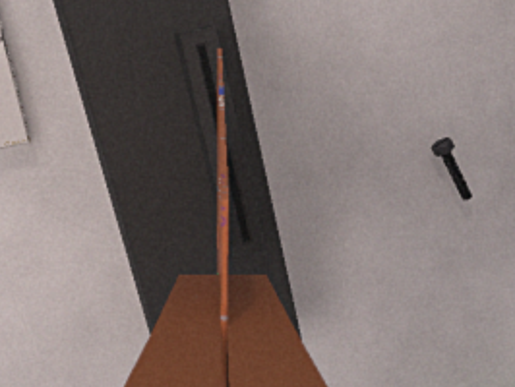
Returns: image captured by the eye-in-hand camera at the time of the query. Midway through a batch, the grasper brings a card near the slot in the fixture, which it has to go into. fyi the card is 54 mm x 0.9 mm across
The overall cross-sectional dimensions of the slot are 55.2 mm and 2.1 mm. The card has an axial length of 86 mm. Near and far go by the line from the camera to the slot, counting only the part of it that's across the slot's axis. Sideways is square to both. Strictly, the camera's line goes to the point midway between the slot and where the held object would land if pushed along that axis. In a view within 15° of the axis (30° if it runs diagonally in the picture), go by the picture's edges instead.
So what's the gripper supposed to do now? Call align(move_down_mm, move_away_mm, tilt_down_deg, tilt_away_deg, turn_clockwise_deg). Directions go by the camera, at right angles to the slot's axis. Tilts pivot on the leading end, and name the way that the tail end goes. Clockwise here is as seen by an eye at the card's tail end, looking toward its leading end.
align(-1.8, 2.8, -18, 5, -12)

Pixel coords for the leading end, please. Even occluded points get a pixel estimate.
x=219, y=152

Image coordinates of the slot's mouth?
x=225, y=148

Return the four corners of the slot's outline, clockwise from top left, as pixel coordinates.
x=198, y=47, x=206, y=45, x=250, y=239, x=243, y=242

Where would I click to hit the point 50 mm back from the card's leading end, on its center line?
x=221, y=246

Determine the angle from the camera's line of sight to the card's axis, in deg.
22 degrees

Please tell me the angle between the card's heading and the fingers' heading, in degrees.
0 degrees

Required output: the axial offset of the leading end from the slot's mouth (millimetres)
6 mm

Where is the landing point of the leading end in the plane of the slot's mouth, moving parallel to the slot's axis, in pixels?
x=213, y=148
